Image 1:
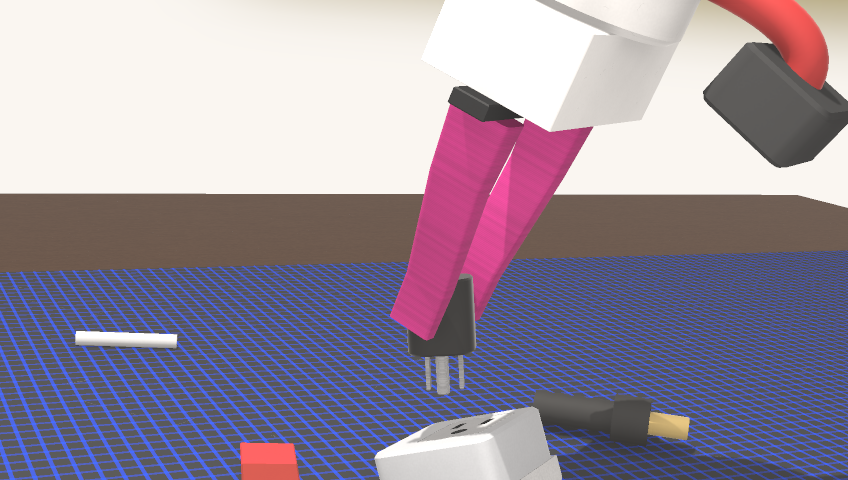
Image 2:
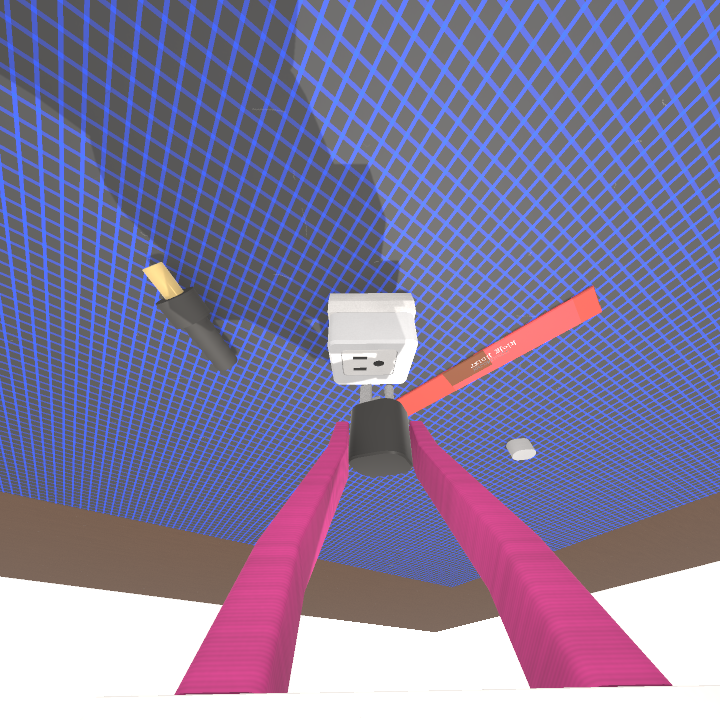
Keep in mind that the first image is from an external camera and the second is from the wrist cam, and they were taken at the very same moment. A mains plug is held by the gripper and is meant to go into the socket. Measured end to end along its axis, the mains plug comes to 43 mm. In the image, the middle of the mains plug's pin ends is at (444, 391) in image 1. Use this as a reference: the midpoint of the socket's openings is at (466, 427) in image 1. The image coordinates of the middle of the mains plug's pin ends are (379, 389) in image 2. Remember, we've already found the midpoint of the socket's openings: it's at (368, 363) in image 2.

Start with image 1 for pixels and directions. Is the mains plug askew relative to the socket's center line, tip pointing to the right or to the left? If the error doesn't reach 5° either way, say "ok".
Left
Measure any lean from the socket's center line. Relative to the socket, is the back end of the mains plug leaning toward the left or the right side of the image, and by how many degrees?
Toward the right side, 11.6 degrees
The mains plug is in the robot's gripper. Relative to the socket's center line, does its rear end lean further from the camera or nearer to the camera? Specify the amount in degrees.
Nearer, 4.0°
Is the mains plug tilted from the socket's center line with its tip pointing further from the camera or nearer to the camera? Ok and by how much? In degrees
Further, 4.0°
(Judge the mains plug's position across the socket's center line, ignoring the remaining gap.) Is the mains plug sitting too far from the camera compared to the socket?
No
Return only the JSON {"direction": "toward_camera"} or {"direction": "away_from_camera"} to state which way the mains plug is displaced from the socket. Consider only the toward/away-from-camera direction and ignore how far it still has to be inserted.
{"direction": "toward_camera"}
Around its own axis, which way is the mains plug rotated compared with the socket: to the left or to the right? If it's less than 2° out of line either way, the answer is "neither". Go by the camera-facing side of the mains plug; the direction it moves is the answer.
Right
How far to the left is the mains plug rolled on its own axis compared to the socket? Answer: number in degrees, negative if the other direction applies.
-26.1
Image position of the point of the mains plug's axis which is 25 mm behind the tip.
(441, 325)
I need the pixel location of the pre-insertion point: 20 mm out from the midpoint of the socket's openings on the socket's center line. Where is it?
(453, 376)
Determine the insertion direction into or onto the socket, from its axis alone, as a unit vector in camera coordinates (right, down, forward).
[0.25, 0.97, 0.00]
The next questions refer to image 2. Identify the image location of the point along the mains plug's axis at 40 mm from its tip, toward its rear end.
(380, 458)
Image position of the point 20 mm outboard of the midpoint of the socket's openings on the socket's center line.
(369, 394)
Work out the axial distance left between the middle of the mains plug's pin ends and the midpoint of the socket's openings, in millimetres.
16 mm
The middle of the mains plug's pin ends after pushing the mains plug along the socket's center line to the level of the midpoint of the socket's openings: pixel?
(377, 365)
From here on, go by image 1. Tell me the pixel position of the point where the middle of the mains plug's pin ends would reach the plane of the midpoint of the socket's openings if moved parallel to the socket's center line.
(455, 431)
